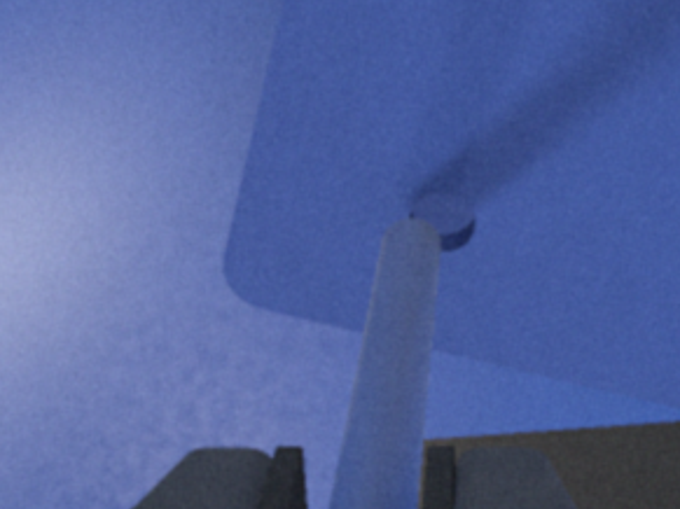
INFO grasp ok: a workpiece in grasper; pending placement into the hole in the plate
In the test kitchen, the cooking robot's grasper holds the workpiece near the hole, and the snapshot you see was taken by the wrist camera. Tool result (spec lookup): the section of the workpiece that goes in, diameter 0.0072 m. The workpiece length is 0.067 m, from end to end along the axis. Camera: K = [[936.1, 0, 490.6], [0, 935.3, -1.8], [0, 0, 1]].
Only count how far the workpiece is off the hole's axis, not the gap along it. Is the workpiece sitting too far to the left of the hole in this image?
Yes

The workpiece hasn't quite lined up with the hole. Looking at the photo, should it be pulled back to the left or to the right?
It should be pulled back to the right.

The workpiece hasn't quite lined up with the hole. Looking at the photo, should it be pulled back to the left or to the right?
It should be pulled back to the right.

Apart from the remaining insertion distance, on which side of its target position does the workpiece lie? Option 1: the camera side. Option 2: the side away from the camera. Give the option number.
2

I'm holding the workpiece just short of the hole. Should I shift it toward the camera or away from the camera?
I should shift it toward the camera.
